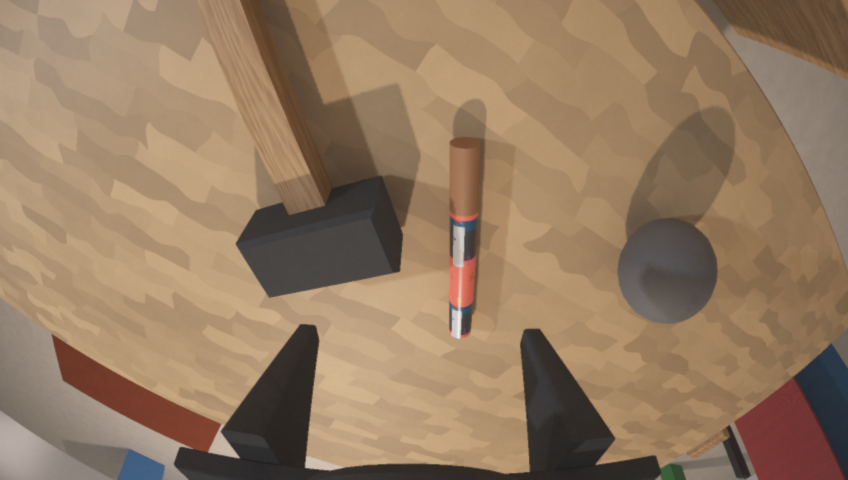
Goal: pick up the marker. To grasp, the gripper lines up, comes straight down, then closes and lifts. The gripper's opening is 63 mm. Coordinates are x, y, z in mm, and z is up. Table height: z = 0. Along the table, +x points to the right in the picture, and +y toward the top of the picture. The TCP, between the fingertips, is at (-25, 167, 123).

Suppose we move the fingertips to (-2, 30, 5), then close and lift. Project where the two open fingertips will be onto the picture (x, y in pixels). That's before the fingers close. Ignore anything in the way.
(412, 337) and (496, 338)

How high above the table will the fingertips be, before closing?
5 mm

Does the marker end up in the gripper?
No.
